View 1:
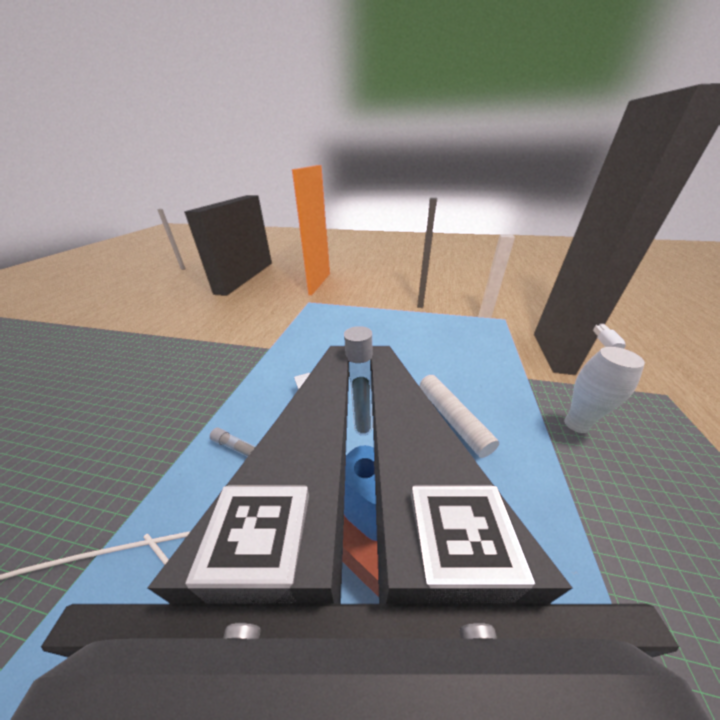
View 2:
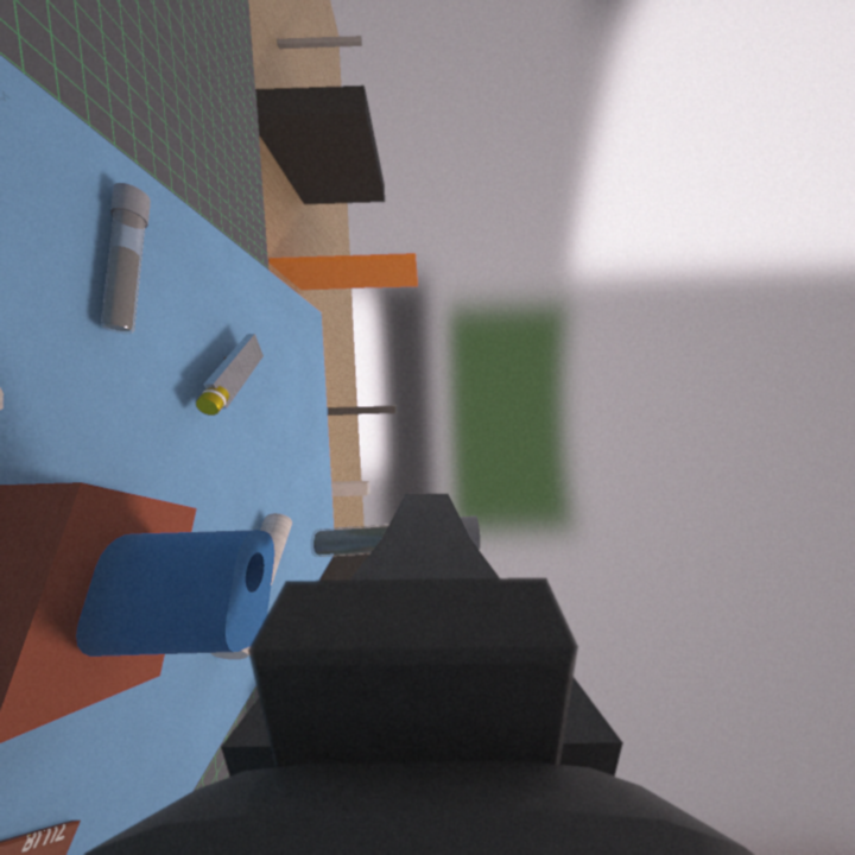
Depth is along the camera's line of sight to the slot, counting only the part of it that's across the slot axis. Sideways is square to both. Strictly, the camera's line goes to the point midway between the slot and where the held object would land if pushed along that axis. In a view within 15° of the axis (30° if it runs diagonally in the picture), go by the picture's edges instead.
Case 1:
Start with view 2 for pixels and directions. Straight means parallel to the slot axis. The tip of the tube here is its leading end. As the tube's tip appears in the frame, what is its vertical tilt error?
Tip tilted down

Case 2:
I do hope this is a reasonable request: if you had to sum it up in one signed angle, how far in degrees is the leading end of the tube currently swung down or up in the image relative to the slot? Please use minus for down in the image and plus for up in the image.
-2°

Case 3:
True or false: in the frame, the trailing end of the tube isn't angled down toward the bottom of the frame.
True

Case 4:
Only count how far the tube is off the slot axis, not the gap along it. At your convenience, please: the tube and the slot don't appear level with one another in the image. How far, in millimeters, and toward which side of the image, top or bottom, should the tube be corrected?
Toward the bottom, 7.9 mm

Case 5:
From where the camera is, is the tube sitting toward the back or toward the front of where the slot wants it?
back

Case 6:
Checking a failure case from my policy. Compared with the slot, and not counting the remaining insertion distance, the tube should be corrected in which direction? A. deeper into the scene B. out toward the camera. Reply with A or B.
B
